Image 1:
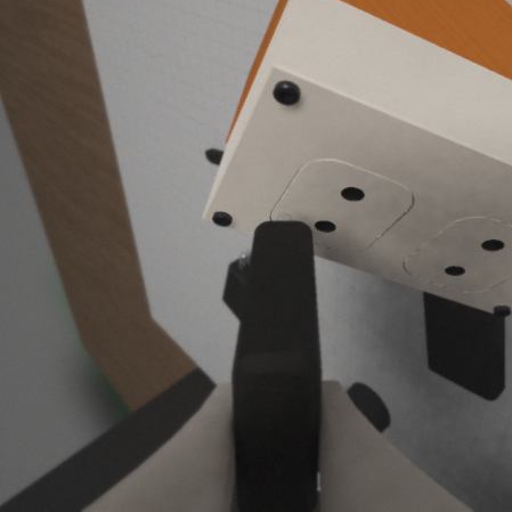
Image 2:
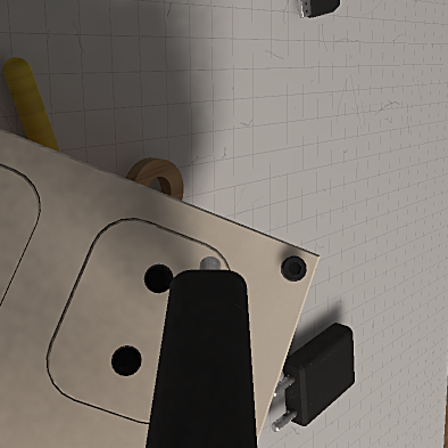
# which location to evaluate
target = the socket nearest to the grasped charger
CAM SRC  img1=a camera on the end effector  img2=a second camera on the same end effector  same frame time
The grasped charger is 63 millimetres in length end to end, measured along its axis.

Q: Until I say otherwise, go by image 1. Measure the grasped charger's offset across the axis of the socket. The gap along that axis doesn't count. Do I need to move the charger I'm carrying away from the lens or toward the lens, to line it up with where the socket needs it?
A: I need to move it toward the lens.
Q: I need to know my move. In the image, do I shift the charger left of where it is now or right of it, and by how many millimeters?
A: Right of it, 13.0 mm
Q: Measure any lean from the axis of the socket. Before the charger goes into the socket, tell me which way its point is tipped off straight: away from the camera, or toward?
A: Away
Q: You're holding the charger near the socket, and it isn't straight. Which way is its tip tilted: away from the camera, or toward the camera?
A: away
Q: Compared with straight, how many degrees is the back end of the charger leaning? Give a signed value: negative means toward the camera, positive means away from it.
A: -31°
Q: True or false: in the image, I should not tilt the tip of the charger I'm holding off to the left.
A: True
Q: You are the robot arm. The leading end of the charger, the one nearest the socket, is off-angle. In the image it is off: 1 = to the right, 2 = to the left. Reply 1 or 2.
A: 2
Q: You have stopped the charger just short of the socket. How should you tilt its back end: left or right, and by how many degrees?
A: Left, 6°
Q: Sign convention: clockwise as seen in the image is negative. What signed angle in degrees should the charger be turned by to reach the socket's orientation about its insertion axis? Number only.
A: -23
